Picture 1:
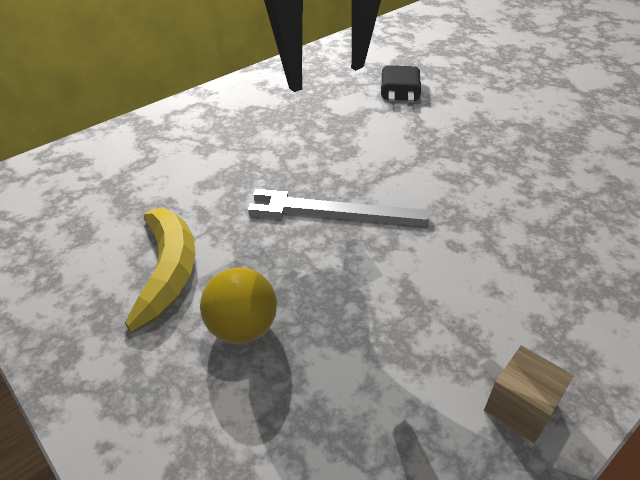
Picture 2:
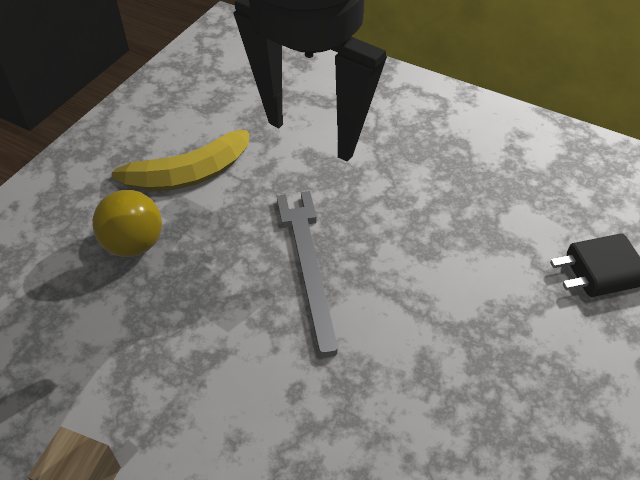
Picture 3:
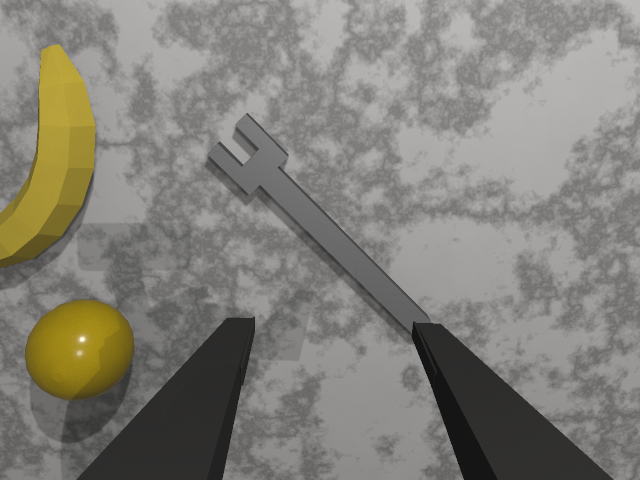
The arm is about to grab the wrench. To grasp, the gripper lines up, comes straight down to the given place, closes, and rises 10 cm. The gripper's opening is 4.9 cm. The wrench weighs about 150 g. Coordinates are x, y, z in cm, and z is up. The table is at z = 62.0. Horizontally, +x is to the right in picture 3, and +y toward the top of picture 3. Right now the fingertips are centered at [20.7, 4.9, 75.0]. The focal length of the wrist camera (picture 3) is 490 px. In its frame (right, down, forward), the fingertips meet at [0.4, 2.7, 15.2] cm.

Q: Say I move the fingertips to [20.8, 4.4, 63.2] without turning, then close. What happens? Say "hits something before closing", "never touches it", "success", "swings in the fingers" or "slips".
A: never touches it
